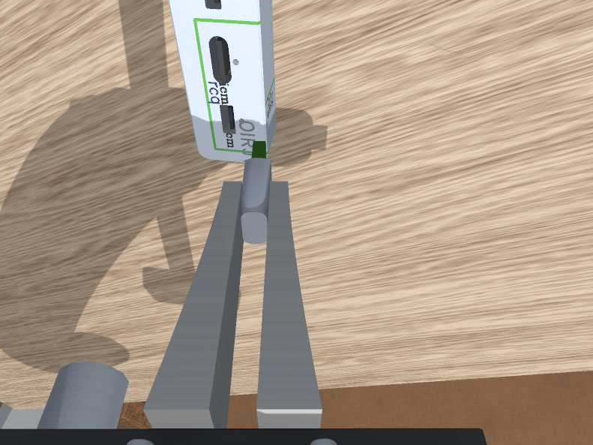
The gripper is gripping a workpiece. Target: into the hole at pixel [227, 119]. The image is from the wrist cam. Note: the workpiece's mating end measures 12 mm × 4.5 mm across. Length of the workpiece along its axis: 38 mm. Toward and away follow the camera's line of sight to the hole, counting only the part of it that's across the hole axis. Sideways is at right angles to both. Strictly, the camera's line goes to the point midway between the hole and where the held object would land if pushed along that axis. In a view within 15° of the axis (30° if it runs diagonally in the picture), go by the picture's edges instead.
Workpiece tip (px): (260, 154)
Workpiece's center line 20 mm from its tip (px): (257, 190)
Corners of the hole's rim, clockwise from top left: (219, 104), (232, 105), (236, 134), (223, 133)
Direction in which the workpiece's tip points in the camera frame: [-0.01, -0.70, 0.72]
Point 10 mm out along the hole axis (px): (221, 135)
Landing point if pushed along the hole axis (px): (267, 131)
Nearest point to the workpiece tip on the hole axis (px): (218, 142)
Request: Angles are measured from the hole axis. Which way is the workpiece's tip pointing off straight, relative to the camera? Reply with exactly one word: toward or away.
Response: away
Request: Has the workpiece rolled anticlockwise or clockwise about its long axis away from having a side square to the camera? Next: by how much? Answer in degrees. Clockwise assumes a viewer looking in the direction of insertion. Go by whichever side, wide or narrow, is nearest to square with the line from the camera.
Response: Anticlockwise, 6°
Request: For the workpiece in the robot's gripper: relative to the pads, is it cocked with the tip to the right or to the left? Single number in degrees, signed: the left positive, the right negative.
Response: 0
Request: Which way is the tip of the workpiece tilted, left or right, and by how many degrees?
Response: Left, 7 degrees
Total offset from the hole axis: 15.5 mm
